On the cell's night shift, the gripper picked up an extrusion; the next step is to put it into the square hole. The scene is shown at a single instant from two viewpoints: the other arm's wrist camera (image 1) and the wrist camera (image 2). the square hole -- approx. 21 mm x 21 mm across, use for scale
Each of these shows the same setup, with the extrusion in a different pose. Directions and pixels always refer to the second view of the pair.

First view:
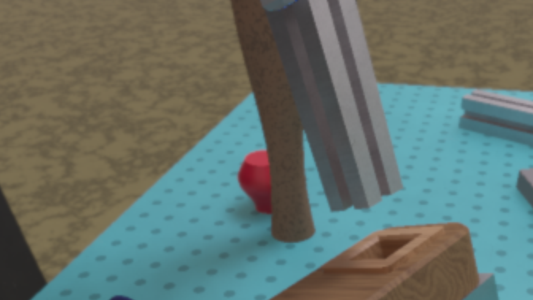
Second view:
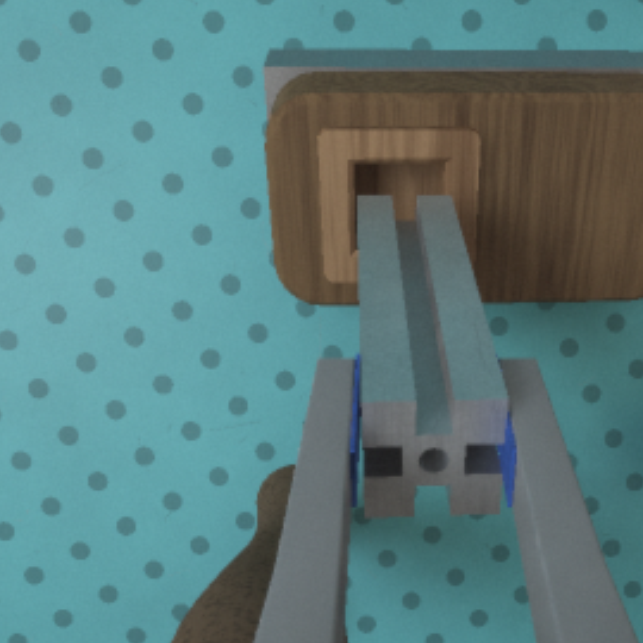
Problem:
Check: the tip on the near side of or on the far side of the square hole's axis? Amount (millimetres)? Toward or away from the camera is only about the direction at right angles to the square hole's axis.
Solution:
0 mm

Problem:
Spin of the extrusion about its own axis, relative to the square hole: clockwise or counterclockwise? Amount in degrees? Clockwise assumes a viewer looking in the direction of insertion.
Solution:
0°

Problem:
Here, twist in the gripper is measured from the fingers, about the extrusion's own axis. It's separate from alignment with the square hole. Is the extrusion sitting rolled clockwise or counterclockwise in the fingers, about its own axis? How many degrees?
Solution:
0°

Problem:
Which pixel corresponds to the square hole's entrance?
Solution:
(399, 209)

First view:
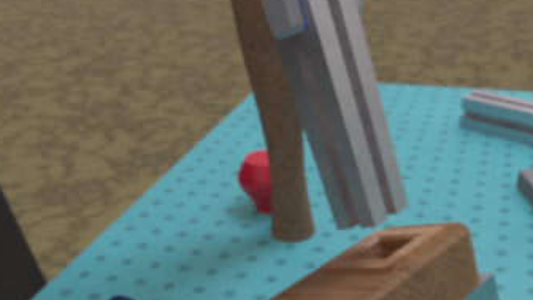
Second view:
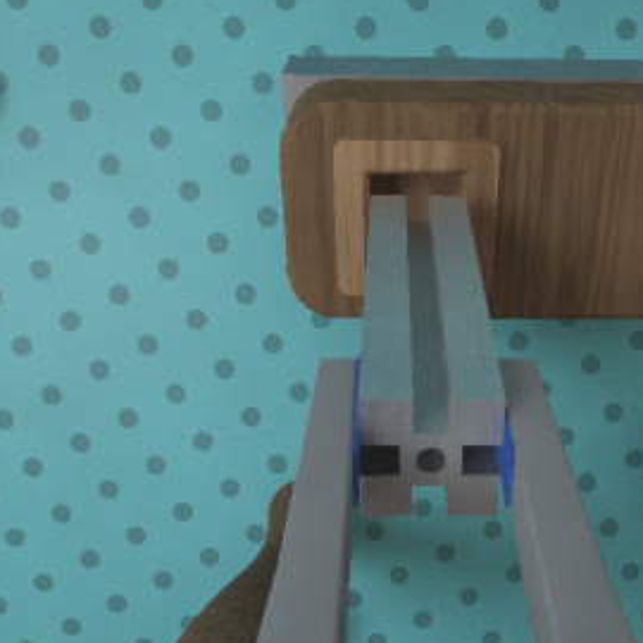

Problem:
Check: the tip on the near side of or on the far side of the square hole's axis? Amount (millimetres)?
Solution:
0 mm

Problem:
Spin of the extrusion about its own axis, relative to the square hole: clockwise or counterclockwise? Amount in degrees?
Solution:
0°

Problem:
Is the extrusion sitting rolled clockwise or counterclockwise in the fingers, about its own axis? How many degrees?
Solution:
0°

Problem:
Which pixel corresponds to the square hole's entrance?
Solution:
(415, 221)

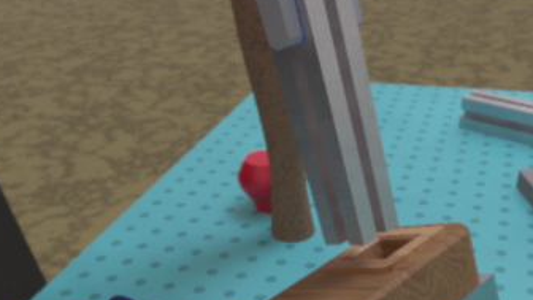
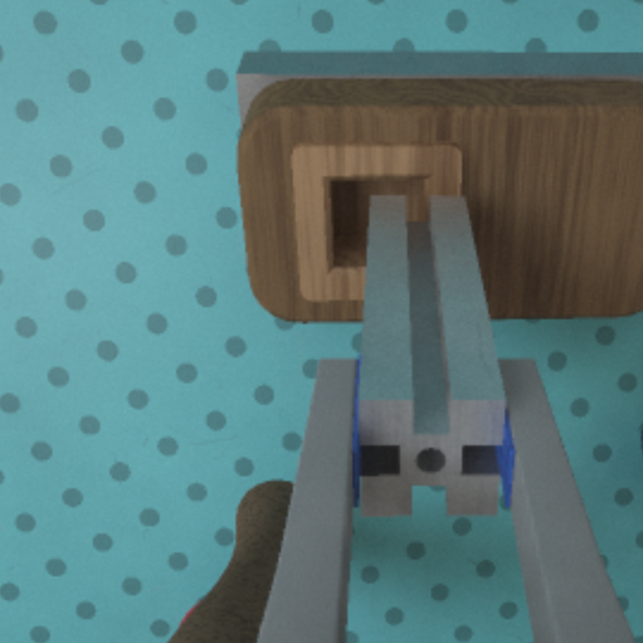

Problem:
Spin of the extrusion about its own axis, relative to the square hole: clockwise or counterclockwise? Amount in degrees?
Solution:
0°

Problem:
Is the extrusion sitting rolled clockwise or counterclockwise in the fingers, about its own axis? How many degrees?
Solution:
0°

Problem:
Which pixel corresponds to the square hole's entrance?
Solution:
(378, 227)
